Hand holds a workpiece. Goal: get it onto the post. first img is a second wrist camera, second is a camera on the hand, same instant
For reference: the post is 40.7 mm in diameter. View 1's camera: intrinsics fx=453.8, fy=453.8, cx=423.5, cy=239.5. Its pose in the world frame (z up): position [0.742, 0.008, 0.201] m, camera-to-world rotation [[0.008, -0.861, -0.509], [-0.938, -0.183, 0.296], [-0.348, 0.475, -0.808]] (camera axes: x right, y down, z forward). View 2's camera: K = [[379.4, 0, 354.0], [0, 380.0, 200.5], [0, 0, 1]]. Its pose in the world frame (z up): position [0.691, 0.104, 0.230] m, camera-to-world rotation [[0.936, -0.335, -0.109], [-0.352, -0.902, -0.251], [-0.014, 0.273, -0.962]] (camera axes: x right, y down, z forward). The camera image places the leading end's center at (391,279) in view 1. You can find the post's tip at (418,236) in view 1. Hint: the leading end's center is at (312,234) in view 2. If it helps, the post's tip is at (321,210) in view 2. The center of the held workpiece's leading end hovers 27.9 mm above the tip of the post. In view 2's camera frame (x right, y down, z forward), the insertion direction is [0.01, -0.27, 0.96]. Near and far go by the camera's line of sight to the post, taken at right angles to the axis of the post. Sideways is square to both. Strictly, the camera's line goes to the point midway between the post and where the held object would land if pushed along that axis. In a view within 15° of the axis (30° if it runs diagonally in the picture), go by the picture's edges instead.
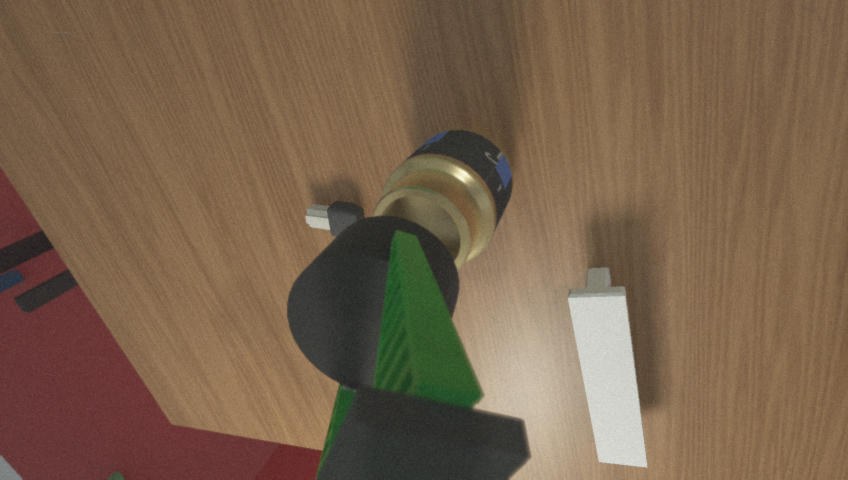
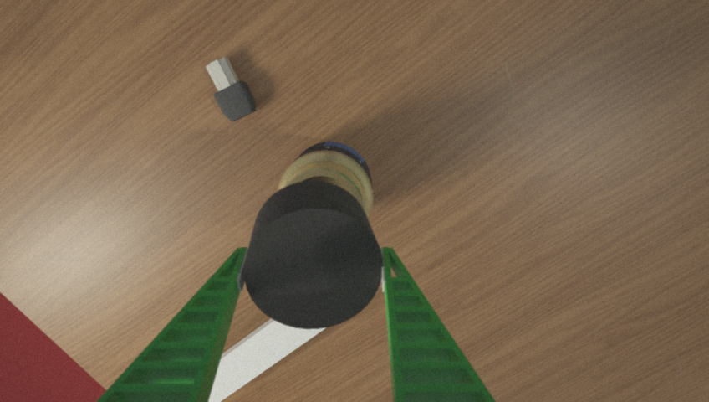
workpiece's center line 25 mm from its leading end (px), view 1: (367,321)
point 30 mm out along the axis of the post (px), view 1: (386,279)
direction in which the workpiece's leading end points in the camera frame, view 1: [0.21, -0.40, 0.89]
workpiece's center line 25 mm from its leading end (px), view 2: (314,267)
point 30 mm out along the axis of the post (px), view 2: (313,233)
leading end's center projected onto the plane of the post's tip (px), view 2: (319,213)
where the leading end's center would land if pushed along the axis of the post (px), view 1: (421,239)
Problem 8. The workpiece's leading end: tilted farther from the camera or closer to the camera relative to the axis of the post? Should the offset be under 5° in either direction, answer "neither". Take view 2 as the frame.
neither
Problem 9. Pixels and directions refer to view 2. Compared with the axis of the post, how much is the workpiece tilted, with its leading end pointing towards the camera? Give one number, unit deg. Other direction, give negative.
+2
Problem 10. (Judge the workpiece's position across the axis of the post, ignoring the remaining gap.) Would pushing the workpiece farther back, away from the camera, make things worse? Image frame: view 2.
Yes
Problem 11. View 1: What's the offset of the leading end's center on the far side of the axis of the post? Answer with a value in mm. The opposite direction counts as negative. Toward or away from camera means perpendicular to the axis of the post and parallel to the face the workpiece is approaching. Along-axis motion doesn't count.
+0.6
